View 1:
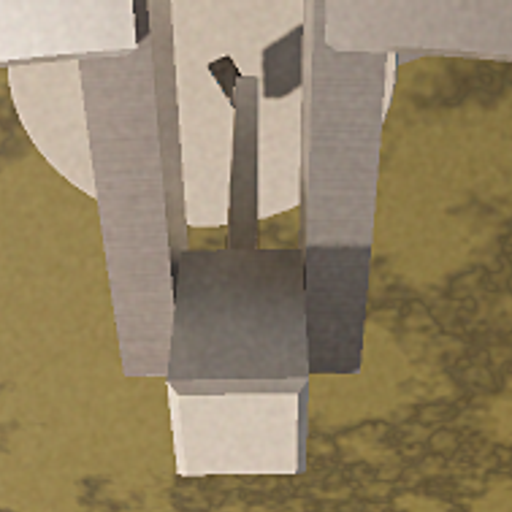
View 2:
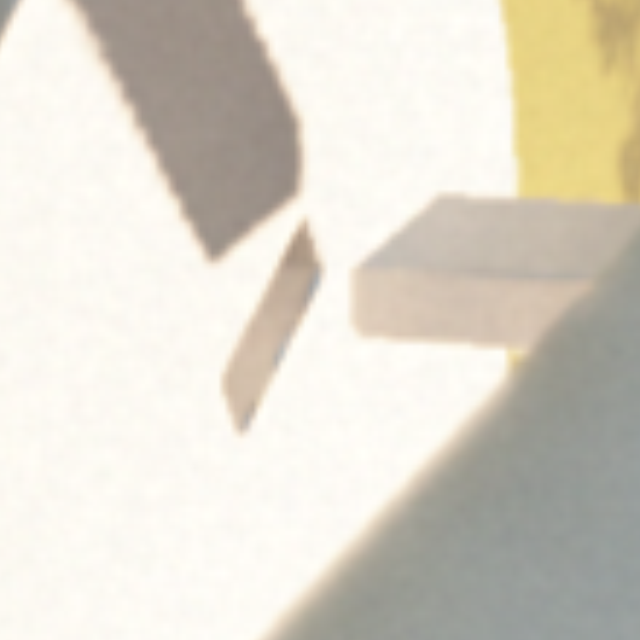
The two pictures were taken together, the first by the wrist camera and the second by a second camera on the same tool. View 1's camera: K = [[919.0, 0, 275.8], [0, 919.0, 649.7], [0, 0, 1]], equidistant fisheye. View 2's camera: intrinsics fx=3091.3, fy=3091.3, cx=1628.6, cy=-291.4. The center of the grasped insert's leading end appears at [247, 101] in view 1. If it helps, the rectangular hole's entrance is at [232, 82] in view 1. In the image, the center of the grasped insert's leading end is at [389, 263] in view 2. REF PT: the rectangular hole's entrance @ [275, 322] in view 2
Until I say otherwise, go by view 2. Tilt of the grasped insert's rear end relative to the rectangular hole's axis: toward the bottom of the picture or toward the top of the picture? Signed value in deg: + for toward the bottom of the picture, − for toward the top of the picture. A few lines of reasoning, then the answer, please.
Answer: Leading end at [389, 263]
10 mm back along its center line: [625, 278]
If it were straight, that would be at [626, 279]
The difference has a component of 1.0 px toward the top of the picture
At about 24.2 px/mm, that's 1.0 / 24.2 = 0.0 mm
Its rear end leans asin(0.0 / 10) = 0° that way
Answer: 0

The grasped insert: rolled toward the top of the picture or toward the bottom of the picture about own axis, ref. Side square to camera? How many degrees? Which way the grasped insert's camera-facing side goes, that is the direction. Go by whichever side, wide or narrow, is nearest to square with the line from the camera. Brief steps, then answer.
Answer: Across its leading end, its midline runs from [389, 235] to [390, 290]
Square to the camera, that would run from [394, 233] to [385, 292]
So it's rolled about 22° toward the bottom of the picture
Answer: 22 deg down

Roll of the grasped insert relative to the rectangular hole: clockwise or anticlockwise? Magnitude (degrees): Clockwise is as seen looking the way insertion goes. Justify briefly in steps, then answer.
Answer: Across its leading end, its midline runs from [389, 235] to [390, 290]
Matched to the rectangular hole, that would run from [384, 242] to [395, 283]
So it's rolled about 27° clockwise
Answer: 27 deg clockwise
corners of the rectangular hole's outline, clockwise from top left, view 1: [206, 64], [228, 54], [257, 100], [235, 110]
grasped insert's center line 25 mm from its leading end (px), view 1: [245, 177]
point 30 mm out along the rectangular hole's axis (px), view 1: [225, 172]
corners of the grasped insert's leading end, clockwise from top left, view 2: [349, 269], [427, 202], [427, 256], [350, 326]
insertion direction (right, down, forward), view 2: [-1.00, -0.07, -0.01]
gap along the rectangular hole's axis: 4.3 mm
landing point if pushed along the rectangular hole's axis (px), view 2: [288, 256]
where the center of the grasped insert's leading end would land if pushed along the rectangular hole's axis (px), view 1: [248, 90]
